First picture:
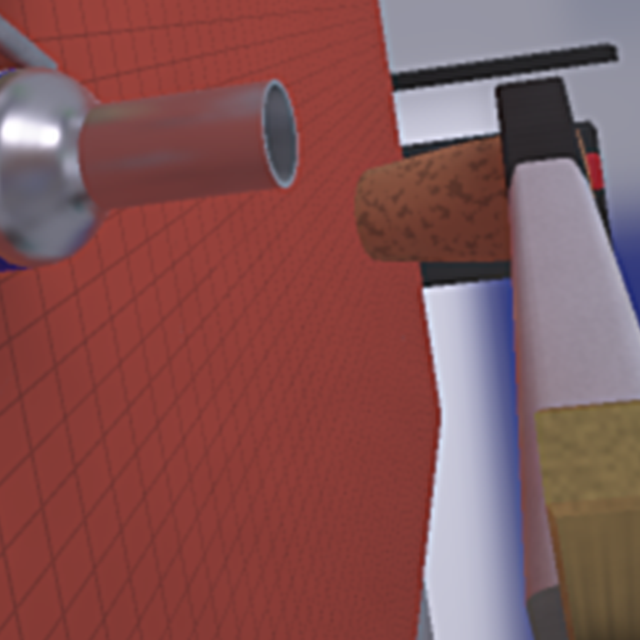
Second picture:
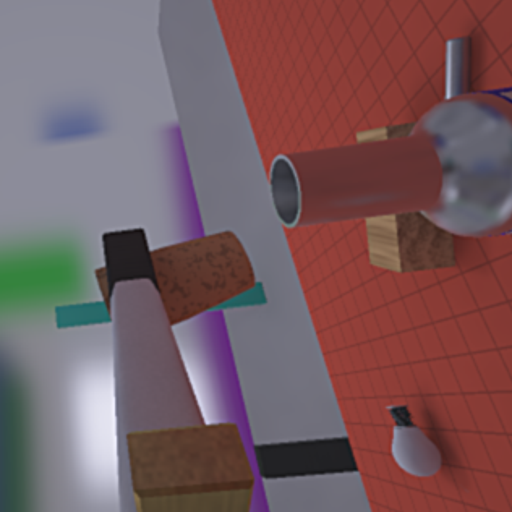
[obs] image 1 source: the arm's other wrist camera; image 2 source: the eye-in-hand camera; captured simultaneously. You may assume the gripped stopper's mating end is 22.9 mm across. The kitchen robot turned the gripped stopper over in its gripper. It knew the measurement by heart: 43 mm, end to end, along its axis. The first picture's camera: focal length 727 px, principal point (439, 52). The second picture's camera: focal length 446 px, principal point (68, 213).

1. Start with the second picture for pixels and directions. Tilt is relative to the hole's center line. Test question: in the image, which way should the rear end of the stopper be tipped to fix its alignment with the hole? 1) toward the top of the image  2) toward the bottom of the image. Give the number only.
1
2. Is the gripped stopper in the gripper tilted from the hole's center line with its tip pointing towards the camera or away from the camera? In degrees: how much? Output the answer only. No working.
0 degrees
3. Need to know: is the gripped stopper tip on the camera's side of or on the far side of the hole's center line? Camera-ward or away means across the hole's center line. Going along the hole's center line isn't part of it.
Camera's side
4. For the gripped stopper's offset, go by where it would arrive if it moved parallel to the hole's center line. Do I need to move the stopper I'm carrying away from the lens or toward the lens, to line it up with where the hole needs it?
I need to move it away from the lens.
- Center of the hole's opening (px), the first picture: (281, 133)
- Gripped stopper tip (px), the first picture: (374, 214)
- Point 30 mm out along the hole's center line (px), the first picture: (403, 116)
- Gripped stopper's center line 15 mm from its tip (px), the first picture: (443, 205)
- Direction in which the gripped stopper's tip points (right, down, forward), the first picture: [-0.94, 0.19, 0.30]
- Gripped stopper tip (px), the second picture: (240, 258)
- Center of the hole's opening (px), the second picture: (284, 191)
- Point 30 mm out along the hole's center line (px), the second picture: (198, 203)
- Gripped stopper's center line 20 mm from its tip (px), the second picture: (177, 281)
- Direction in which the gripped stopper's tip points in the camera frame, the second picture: [0.93, -0.36, -0.06]
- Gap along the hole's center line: 24.9 mm
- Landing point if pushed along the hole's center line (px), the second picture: (325, 247)
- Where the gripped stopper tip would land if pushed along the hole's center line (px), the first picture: (256, 229)
